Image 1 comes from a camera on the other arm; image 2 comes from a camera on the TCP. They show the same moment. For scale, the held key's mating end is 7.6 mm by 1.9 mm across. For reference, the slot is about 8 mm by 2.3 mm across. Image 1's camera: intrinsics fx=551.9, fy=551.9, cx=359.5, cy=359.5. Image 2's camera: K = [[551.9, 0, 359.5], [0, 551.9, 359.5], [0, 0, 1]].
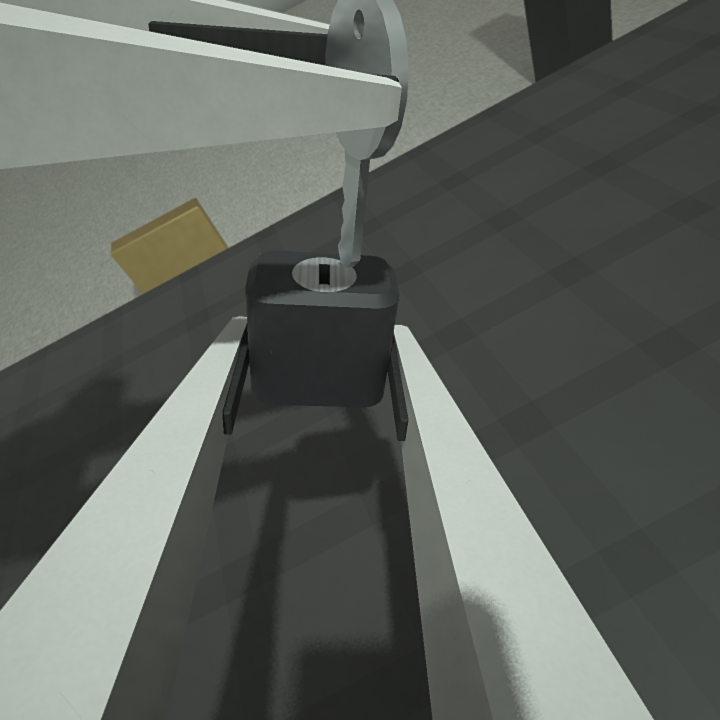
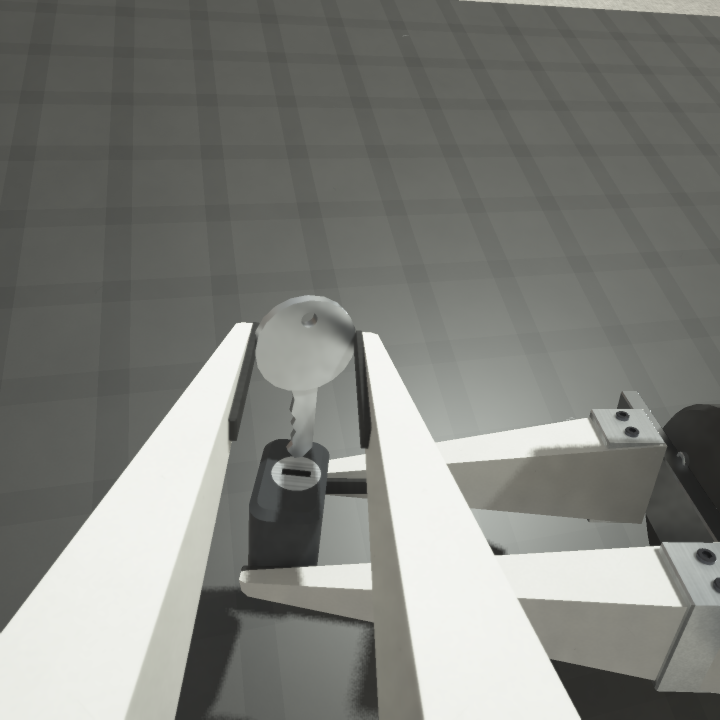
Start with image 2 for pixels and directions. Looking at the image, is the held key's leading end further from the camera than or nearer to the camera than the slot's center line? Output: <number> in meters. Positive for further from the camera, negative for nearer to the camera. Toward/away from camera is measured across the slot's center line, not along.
0.0046
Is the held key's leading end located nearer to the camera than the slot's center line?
no
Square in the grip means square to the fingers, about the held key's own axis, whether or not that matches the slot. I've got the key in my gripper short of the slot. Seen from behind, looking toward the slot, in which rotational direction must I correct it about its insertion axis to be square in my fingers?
Clockwise
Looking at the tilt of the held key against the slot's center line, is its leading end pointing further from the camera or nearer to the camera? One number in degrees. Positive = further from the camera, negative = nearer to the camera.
0
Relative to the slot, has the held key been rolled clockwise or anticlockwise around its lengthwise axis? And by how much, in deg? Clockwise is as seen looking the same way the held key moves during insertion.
anticlockwise, 23°
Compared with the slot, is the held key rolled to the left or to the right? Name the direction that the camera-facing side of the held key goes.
right
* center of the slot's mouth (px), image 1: [324, 274]
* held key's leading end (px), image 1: [347, 264]
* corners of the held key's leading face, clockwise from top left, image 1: [340, 262], [348, 261], [353, 266], [345, 268]
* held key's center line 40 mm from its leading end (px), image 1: [364, 50]
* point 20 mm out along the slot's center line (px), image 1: [329, 182]
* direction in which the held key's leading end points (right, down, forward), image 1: [-0.09, 0.76, 0.65]
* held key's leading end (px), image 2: [297, 455]
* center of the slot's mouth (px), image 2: [296, 472]
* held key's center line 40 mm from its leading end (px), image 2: [306, 330]
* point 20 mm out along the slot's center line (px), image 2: [300, 415]
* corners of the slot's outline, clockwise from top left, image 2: [282, 468], [311, 471], [310, 477], [281, 474]
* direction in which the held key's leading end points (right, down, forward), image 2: [-0.11, 0.85, 0.52]
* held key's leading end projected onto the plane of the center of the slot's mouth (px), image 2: [297, 461]
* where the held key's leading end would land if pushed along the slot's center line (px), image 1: [346, 274]
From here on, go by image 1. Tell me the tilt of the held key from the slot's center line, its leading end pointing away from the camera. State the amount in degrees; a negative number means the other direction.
0
